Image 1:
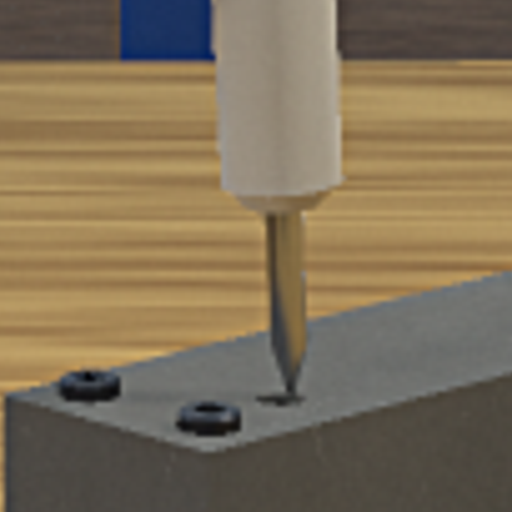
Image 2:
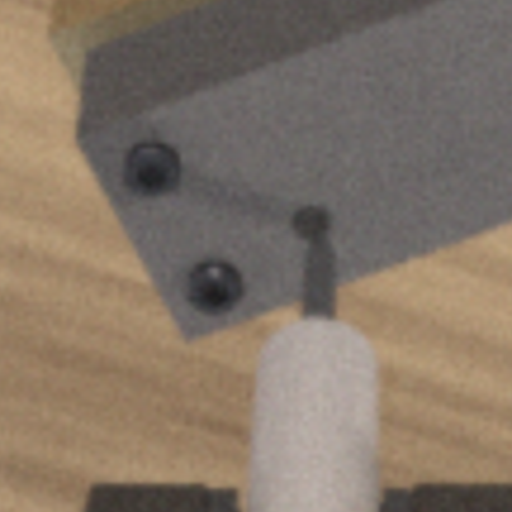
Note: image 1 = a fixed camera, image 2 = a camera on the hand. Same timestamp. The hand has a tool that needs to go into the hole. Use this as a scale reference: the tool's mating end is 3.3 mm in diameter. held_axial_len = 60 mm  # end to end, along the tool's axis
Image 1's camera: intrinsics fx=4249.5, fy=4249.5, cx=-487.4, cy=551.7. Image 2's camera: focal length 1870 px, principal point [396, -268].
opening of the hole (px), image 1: [281, 398]
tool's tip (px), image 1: [291, 396]
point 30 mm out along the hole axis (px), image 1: [286, 62]
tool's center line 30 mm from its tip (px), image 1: [276, 62]
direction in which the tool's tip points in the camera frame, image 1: [0.10, 0.95, 0.31]
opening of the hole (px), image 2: [311, 224]
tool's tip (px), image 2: [321, 226]
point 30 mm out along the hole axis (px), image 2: [325, 455]
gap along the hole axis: 0.2 mm
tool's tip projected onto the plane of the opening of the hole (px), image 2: [321, 225]
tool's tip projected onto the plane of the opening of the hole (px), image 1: [291, 398]
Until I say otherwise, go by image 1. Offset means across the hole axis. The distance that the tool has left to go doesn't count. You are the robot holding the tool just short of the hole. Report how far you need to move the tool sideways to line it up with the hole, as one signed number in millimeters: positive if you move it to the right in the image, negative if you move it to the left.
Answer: -0.9 mm
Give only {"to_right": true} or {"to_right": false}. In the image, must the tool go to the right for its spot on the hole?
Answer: {"to_right": false}
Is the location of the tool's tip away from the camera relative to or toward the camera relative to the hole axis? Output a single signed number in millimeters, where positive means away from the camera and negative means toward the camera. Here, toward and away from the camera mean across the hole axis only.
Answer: 0.2
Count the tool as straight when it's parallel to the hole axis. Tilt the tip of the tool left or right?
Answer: Left
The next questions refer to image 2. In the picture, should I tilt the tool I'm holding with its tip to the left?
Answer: Yes
